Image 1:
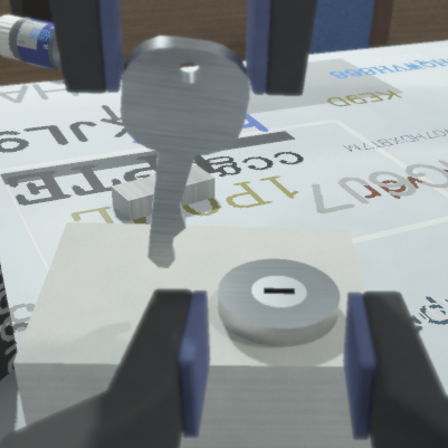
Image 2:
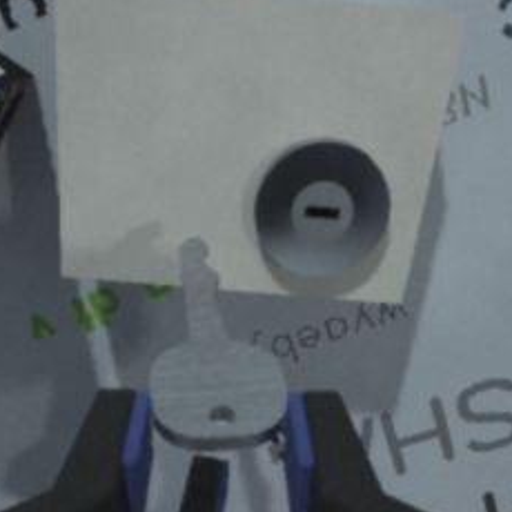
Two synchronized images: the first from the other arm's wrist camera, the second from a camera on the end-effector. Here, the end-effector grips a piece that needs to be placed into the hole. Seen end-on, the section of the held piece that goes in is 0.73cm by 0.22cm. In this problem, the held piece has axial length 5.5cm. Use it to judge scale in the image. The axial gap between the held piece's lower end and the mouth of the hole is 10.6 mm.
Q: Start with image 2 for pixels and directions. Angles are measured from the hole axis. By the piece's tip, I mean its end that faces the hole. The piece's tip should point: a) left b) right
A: b
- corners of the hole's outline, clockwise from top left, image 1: (263, 287), (294, 288), (295, 294), (263, 293)
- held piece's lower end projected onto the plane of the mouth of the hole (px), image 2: (197, 227)
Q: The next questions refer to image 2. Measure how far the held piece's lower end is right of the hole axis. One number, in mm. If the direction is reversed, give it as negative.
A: -27.3
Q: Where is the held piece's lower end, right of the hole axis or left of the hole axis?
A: left
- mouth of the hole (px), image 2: (322, 212)
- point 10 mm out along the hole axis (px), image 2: (328, 225)
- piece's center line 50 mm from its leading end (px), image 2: (221, 420)
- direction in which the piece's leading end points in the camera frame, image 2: [-0.10, -0.71, 0.69]
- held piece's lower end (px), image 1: (163, 264)
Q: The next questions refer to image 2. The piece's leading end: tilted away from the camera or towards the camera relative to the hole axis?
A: towards
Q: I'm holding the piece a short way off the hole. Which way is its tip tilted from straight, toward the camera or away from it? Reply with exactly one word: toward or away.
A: toward
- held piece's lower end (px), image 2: (195, 242)
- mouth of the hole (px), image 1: (279, 291)
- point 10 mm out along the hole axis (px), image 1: (282, 255)
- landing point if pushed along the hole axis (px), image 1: (164, 302)
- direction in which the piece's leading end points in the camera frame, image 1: [-0.20, 0.62, 0.76]
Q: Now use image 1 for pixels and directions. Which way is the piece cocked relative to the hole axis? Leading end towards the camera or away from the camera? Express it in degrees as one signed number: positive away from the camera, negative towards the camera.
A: 16
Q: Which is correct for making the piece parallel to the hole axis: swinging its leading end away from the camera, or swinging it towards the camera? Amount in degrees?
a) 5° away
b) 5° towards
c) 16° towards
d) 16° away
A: c
